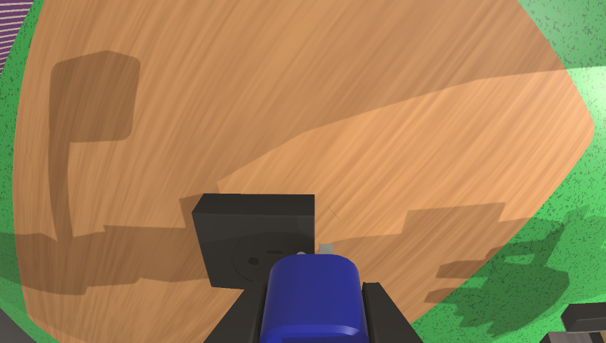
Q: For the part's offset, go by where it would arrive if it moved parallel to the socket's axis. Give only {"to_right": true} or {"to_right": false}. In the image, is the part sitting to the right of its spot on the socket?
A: {"to_right": true}
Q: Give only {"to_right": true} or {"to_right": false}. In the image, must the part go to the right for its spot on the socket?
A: {"to_right": false}
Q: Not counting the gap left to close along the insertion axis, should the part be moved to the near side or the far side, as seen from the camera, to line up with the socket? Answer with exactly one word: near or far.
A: far
